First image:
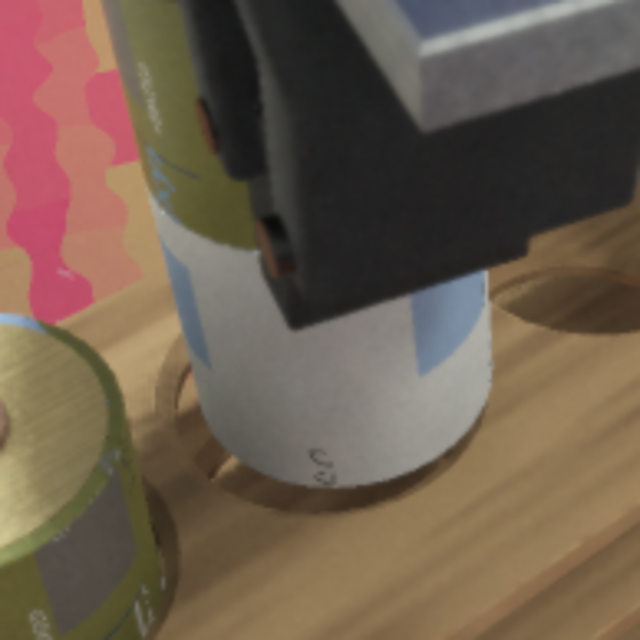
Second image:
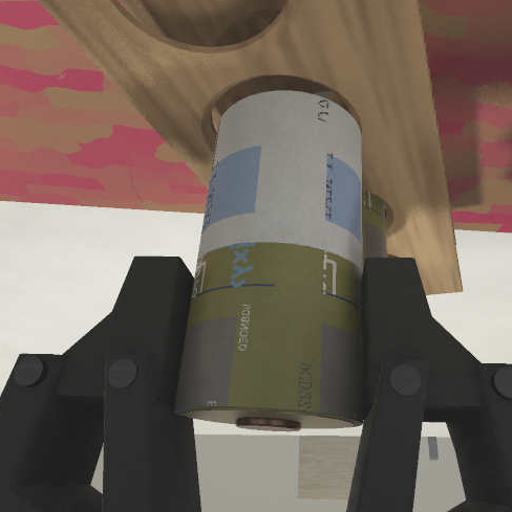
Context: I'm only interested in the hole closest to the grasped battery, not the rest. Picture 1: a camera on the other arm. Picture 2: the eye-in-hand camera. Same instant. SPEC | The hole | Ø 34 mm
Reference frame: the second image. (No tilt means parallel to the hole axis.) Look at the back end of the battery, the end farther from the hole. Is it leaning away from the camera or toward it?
Away
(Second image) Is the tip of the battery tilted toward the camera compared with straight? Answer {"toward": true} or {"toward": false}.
{"toward": true}
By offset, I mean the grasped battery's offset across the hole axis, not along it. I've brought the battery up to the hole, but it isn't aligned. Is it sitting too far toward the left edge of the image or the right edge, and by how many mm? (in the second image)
The right edge, 1.9 mm
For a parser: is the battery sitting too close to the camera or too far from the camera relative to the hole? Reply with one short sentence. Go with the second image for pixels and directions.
It is too close to the camera.
